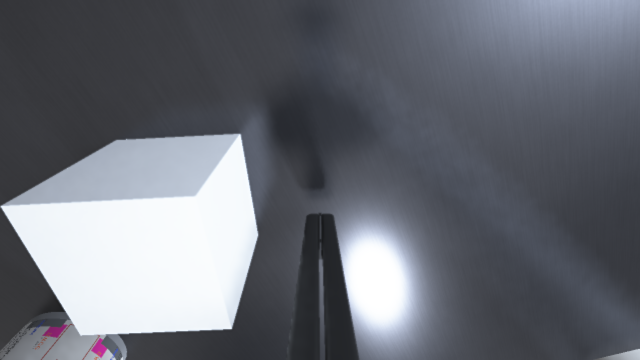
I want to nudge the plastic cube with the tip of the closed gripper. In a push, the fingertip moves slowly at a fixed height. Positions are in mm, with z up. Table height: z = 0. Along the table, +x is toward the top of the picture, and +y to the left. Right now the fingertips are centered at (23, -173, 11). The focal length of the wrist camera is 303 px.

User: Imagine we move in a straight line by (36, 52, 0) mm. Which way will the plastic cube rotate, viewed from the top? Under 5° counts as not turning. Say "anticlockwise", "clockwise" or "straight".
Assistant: anticlockwise

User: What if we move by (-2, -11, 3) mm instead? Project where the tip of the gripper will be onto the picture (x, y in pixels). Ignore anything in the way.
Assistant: (342, 224)
